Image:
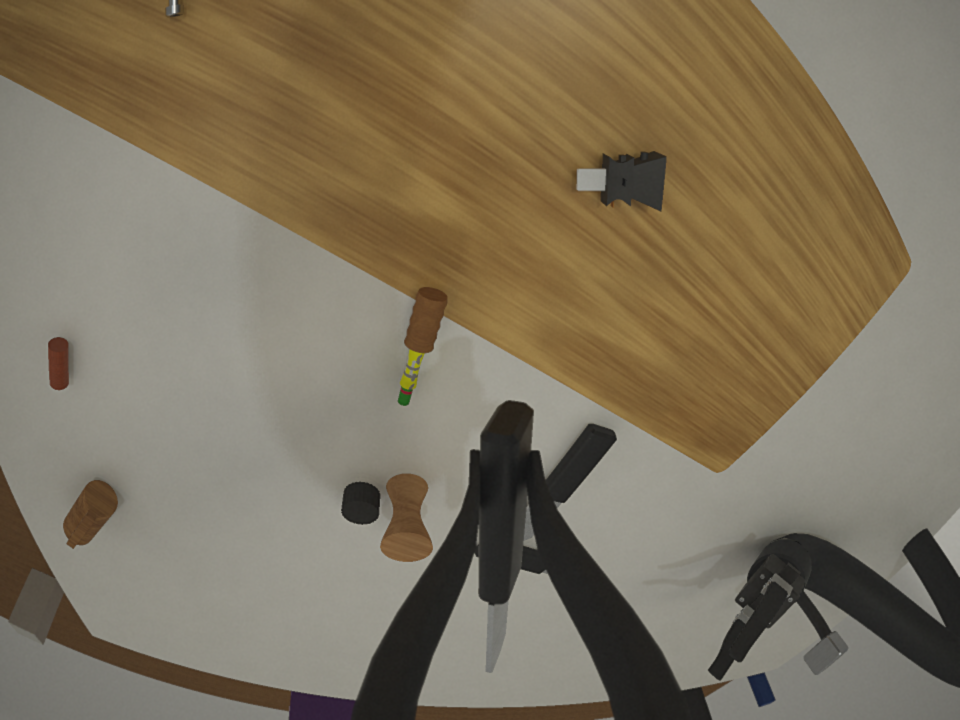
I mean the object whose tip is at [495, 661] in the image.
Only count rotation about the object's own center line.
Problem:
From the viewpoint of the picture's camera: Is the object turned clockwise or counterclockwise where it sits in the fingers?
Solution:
clockwise

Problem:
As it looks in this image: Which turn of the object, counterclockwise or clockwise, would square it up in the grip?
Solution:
counterclockwise

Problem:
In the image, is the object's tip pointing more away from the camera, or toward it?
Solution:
away

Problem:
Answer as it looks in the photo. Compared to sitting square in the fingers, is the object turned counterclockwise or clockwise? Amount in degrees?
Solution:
18 degrees clockwise
